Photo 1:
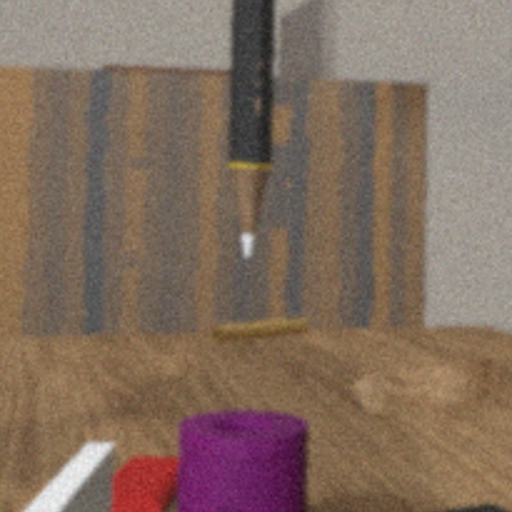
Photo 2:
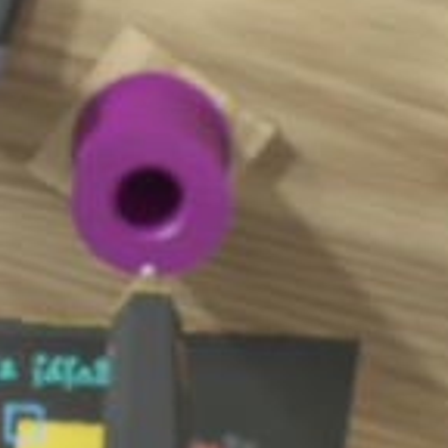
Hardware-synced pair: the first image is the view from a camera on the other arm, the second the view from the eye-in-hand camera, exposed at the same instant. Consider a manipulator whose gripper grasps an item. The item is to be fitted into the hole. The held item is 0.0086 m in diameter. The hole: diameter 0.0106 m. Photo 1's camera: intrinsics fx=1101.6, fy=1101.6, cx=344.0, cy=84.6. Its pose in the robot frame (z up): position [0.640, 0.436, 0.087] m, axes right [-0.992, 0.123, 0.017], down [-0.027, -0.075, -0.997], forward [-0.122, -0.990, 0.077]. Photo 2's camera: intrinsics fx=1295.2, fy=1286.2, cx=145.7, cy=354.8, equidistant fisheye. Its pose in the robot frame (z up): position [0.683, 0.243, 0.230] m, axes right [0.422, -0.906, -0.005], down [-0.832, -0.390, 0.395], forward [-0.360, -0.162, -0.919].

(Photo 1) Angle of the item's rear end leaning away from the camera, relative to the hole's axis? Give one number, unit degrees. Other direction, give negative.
0
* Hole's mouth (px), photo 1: (244, 423)
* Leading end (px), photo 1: (247, 256)
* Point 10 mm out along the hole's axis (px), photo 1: (245, 370)
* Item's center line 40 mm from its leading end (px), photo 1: (252, 51)
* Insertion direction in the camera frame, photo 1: [-0.02, 1.00, -0.08]
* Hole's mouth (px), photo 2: (149, 202)
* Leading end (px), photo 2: (148, 269)
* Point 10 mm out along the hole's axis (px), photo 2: (149, 221)
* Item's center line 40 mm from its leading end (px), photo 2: (146, 398)
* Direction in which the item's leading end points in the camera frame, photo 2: [0.01, -0.39, 0.92]
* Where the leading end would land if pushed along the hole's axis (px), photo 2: (149, 201)
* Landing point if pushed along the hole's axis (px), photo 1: (243, 424)
